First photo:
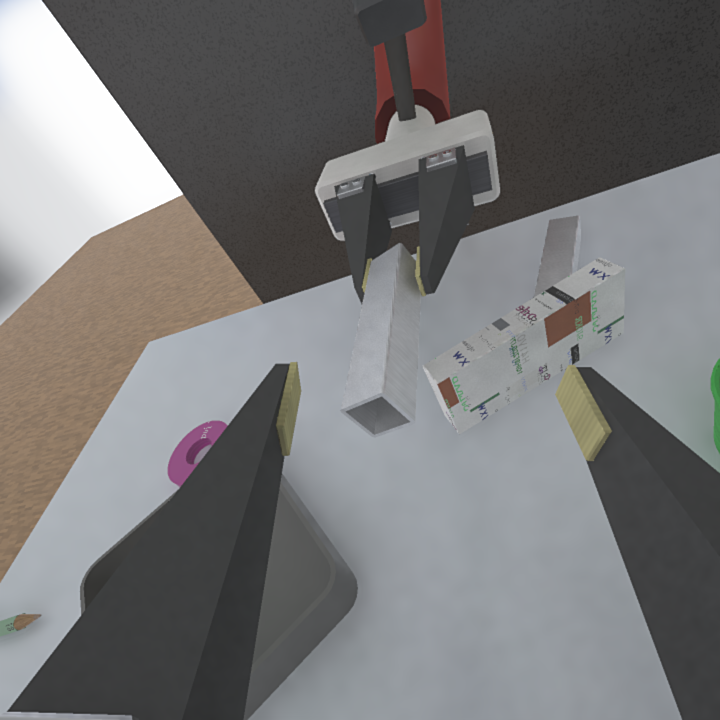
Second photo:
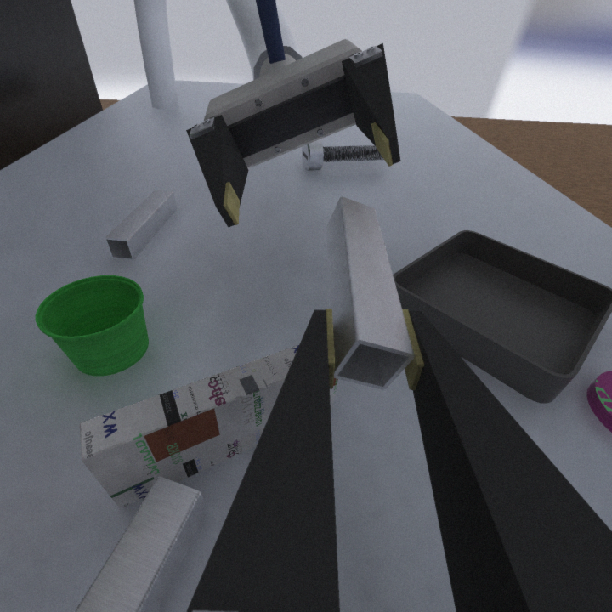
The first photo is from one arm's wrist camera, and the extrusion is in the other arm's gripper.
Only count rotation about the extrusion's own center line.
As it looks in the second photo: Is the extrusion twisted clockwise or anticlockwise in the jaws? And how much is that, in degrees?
20° clockwise

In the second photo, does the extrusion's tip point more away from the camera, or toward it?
away
